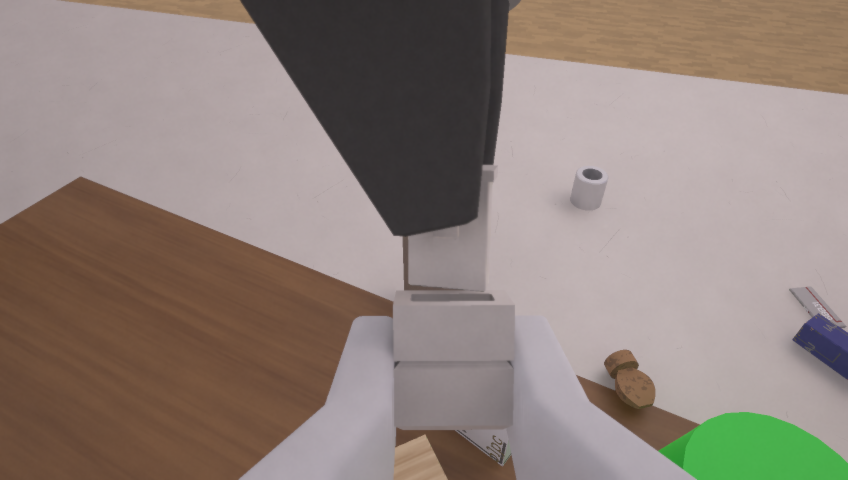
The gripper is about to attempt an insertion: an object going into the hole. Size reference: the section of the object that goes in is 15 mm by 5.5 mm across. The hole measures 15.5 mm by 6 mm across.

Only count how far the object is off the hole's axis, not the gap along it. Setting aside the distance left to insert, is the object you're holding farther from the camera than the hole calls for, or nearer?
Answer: Farther
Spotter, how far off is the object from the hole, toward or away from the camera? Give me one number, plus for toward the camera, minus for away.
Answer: -3.9 mm
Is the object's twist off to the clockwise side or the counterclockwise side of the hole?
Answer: clockwise
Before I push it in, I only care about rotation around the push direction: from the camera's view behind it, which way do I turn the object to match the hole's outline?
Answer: Counterclockwise
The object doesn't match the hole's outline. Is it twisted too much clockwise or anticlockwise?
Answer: clockwise
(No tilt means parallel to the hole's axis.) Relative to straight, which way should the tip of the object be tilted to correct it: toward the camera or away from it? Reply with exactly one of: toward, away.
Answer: toward
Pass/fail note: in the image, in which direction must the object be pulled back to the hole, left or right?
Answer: Right
